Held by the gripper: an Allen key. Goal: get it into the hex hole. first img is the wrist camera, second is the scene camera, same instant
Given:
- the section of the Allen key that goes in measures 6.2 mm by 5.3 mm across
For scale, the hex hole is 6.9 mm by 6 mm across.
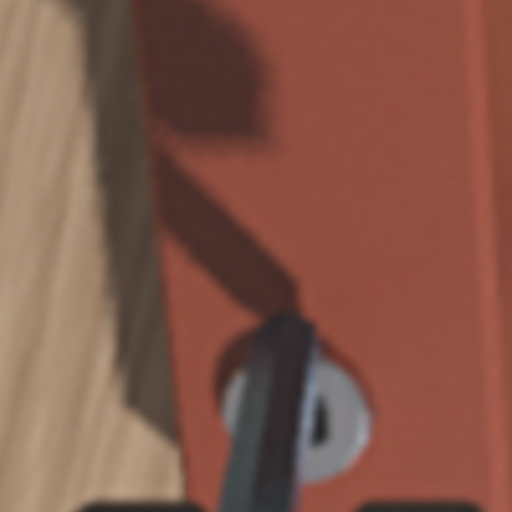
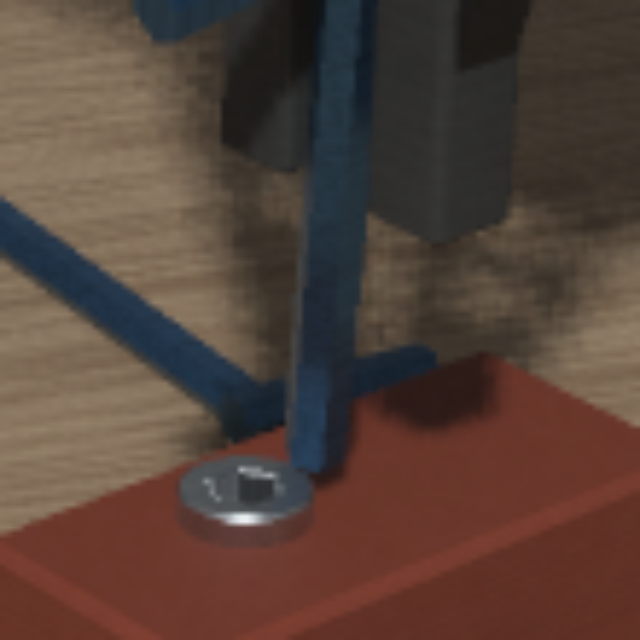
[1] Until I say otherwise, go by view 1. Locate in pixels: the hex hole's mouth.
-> (293, 420)
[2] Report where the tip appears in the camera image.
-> (288, 338)
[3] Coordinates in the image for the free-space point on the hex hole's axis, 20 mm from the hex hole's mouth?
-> (211, 510)
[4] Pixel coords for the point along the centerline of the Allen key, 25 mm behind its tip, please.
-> (262, 488)
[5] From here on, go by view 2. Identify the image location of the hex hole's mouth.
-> (246, 485)
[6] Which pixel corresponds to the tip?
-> (314, 454)
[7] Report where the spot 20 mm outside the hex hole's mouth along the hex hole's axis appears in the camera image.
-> (251, 296)
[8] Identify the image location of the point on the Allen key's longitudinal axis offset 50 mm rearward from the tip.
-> (348, 45)
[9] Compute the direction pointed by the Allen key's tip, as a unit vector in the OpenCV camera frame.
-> [-0.02, 0.69, 0.72]
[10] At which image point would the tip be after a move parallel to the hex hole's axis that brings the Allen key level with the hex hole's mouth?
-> (313, 462)
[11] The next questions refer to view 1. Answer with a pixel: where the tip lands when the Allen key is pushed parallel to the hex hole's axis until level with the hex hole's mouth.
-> (291, 334)
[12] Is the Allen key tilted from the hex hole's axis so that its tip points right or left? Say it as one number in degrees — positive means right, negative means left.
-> -13
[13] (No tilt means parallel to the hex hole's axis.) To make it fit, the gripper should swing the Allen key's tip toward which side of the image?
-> Right
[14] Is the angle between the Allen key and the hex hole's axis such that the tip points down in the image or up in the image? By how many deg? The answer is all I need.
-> Up, 10°
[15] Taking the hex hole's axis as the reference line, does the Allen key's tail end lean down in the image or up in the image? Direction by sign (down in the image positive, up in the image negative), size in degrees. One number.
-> 10
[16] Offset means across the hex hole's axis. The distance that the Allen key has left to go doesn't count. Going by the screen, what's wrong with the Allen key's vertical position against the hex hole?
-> It's high
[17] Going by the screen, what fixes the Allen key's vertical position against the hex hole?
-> Bring it lower
